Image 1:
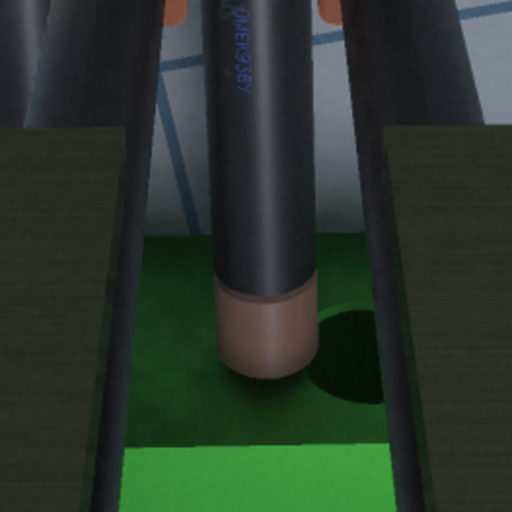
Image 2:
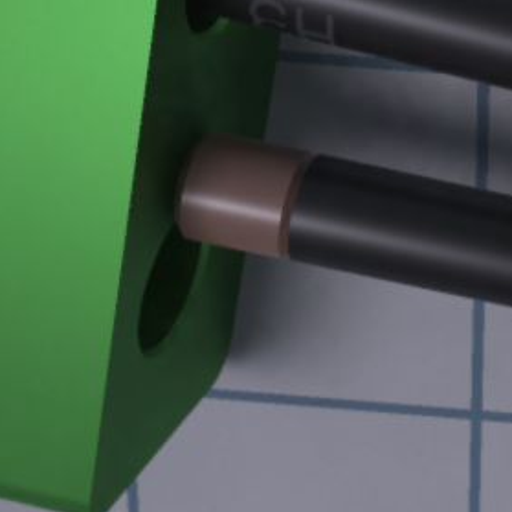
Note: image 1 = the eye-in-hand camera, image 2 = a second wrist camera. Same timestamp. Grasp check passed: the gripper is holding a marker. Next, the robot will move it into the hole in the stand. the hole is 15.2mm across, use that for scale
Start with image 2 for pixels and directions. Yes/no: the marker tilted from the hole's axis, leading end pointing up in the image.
no
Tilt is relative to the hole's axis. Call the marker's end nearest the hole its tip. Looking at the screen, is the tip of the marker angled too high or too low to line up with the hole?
Too low
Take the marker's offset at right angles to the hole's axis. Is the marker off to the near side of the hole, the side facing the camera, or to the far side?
near
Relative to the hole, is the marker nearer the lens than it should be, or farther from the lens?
Nearer
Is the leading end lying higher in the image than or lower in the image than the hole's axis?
higher
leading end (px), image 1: (267, 350)
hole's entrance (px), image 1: (368, 350)
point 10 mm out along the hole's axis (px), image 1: (370, 277)
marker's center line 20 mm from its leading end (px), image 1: (262, 198)
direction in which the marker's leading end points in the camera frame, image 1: [0.04, 0.92, 0.38]
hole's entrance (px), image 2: (176, 280)
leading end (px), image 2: (193, 182)
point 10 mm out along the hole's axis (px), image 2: (269, 303)
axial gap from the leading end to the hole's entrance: 0 mm
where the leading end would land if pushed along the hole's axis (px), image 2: (190, 181)
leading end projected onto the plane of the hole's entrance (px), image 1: (267, 352)
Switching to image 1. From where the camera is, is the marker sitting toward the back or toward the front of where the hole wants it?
front
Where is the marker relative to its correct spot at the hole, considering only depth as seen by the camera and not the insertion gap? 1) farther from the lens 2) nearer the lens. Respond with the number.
2
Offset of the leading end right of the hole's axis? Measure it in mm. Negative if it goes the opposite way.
-11
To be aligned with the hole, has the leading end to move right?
yes
